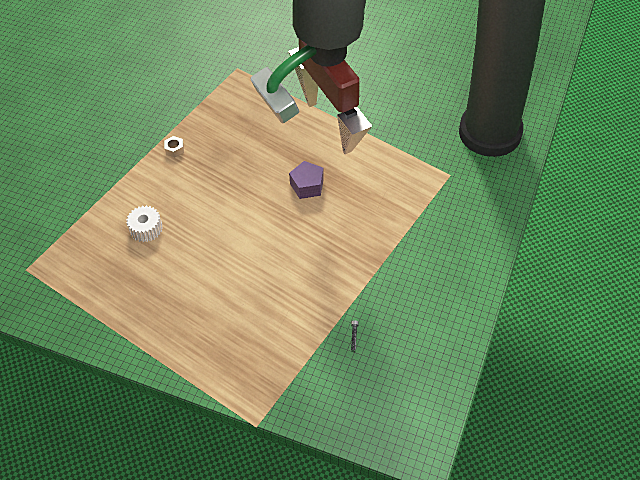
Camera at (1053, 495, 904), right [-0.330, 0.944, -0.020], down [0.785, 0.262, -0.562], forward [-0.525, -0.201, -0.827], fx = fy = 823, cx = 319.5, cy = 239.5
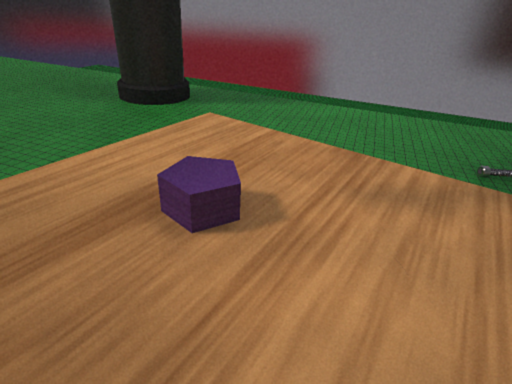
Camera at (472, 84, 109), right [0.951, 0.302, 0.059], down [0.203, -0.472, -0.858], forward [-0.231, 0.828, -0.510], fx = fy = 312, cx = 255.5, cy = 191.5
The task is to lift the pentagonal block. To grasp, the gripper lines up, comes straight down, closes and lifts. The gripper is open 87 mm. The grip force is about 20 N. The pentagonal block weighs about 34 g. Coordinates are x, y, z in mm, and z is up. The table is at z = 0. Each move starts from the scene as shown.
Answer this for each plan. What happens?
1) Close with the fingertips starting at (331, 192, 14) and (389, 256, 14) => A finger catches its edge, and pushes it aside.
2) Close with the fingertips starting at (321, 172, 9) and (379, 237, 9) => A finger hits the pentagonal block on the way in.
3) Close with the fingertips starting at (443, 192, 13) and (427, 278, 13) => The fingers miss it, and close on air.
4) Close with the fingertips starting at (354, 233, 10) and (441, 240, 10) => It's held firmly, and lifts cleanly.
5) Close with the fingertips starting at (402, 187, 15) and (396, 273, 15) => It's held firmly, and lifts cleanly.
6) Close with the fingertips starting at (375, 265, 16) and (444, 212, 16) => It's held firmly, and lifts cleanly.
